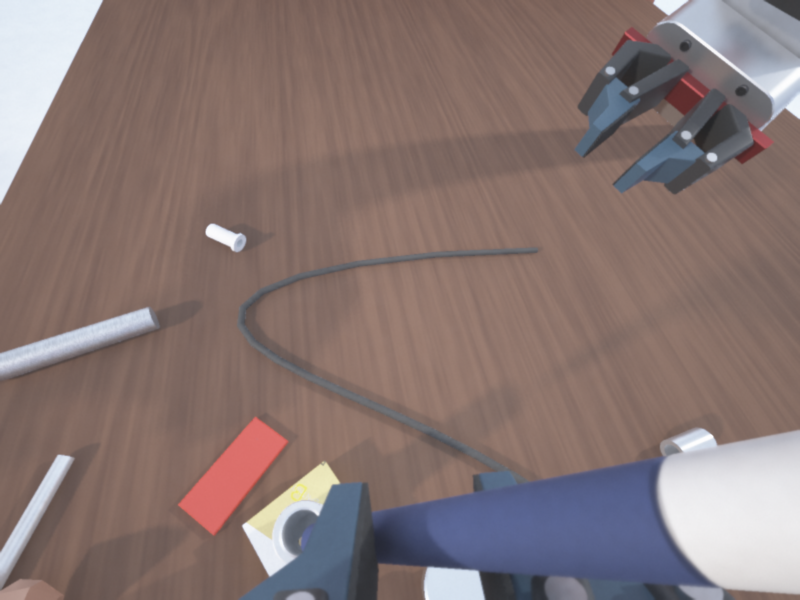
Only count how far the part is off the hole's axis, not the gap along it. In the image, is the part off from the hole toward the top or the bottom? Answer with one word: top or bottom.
bottom

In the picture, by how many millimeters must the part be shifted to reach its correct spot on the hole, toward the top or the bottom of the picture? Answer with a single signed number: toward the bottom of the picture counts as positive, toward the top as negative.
-2.9 mm

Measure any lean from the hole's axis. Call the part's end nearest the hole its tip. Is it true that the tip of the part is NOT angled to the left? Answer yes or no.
no

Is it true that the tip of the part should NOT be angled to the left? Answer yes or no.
yes

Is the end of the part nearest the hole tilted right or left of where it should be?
left
